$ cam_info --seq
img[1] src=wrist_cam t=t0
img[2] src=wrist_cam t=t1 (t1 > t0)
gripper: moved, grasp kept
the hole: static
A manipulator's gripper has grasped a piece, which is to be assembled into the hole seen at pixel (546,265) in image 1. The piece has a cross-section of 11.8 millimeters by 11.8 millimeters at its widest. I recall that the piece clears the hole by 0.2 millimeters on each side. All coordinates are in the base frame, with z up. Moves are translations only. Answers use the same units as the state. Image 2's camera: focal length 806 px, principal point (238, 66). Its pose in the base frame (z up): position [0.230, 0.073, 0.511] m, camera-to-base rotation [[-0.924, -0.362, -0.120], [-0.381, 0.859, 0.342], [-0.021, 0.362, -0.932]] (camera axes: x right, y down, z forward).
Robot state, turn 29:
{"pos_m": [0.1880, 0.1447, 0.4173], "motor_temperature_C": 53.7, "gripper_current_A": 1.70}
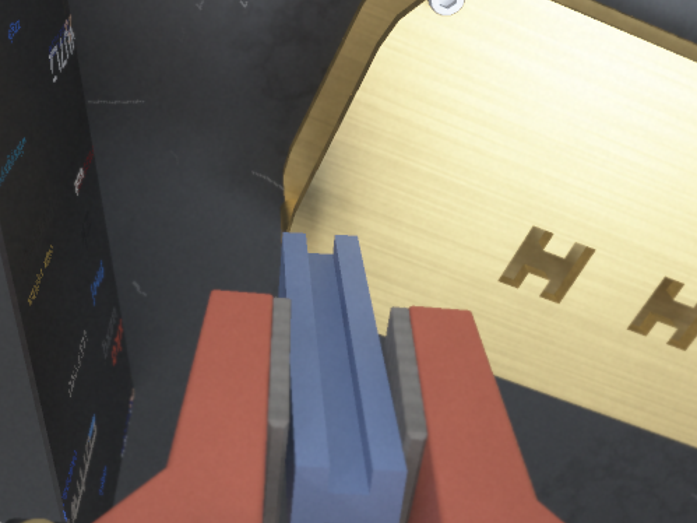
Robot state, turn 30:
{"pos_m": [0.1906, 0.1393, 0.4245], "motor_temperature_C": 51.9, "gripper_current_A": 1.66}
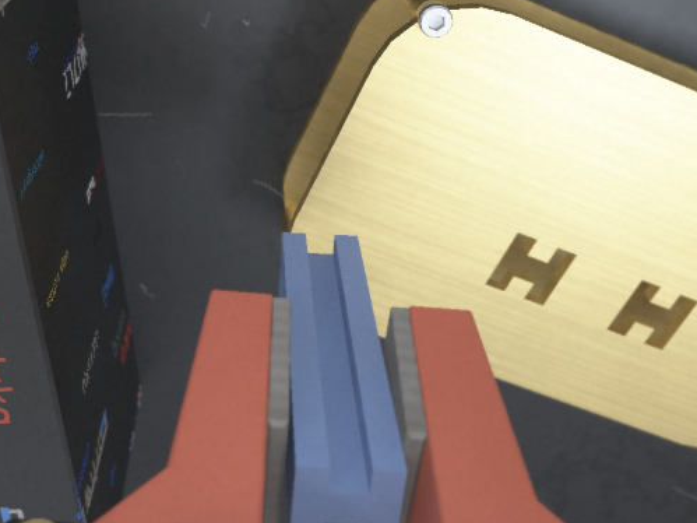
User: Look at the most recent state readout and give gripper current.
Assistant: 1.66 A

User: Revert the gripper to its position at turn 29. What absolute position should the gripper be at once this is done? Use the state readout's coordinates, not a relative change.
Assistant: [0.1880, 0.1447, 0.4173]
